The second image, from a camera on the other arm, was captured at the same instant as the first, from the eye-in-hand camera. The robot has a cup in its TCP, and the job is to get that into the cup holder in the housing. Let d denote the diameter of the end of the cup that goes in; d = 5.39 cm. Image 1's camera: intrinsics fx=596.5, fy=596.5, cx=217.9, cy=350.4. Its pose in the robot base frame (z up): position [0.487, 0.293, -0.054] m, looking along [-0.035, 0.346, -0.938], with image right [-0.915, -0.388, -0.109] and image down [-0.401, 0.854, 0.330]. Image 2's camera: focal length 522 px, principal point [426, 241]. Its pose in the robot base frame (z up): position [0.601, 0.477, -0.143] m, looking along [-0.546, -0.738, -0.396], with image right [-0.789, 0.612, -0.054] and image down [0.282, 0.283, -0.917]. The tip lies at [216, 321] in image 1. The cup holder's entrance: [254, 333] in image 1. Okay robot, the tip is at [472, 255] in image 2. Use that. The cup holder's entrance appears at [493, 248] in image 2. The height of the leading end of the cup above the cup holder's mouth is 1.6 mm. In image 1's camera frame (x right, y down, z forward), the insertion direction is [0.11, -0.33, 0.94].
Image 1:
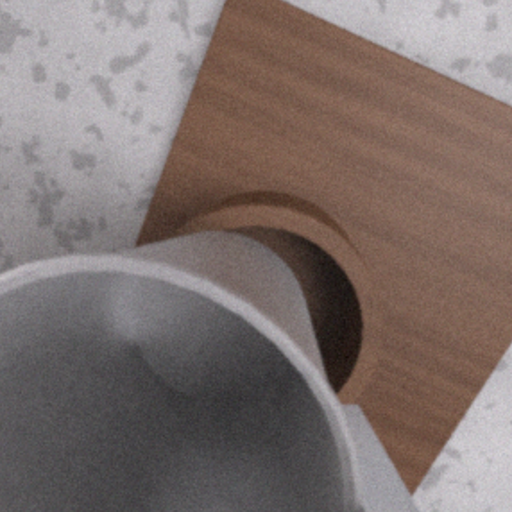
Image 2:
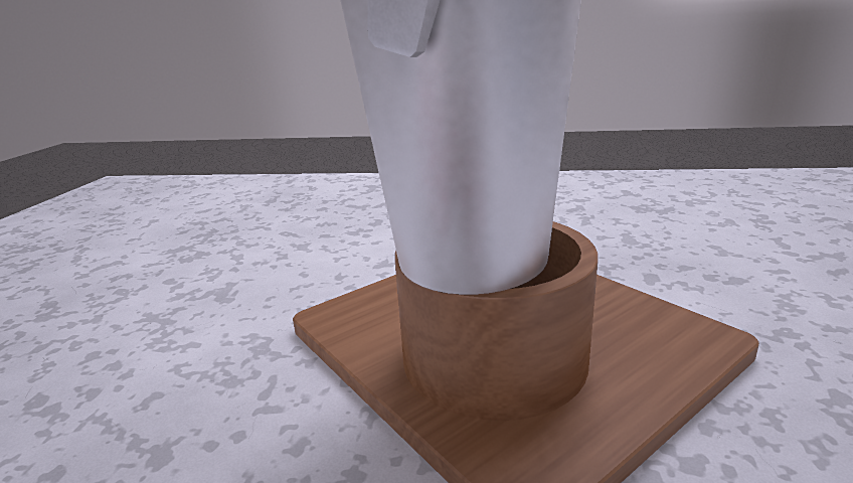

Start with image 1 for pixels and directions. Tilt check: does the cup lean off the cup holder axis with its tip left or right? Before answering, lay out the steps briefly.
Tip at [216, 321]
50 mm back along its center line: [179, 385]
If it were straight, that would be at [191, 386]
The difference has a component of 11.7 px left
At about 4.52 px/mm, that's 11.7 / 4.52 = 2.6 mm
Its rear end leans asin(2.6 / 50) = 3° that way, so its tip points right
Answer: Right
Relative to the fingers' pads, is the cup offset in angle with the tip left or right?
Right
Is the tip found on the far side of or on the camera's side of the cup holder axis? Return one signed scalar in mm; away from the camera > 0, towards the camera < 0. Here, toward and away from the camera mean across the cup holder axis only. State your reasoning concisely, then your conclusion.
Image 1: tip at [216, 321], cup holder at [254, 333]
Image 2: tip at [472, 255], cup holder at [493, 248]
Let g be the gap along the axis, d the offset away from image 1's camera, and s the offset to the right in image 1
s ≈ -11.9 mm
In image 1 it looks -1.4 mm out along the axis: 0.31 g + 0.95 d + 0.1 s = -1.4
In image 2 it looks -2.3 mm out along the axis: 0.91 g - 0.25 d + 0.33 s = -2.3
Solving: g = 1.6 mm, d = -0.7 mm
Answer: -0.7
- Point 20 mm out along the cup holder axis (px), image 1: [250, 355]
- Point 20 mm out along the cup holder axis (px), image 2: [493, 198]
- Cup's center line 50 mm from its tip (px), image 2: [466, 118]
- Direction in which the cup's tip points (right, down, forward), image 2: [0.08, 0.90, 0.44]
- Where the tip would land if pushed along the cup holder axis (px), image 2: [472, 259]
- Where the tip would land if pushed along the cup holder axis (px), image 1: [217, 320]
